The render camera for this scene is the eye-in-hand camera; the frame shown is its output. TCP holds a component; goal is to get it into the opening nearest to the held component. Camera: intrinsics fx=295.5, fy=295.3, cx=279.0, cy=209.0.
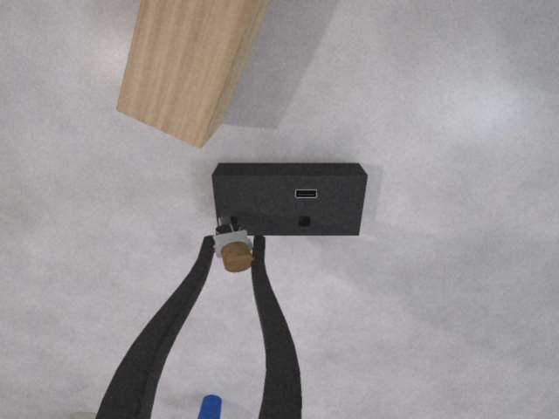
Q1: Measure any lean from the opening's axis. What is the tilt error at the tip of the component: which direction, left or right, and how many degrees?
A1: Left, 19°
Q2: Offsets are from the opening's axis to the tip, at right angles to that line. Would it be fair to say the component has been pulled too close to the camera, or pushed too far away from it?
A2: pulled
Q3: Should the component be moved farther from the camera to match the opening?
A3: Yes
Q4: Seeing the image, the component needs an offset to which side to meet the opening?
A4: The right
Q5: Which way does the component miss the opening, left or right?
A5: left
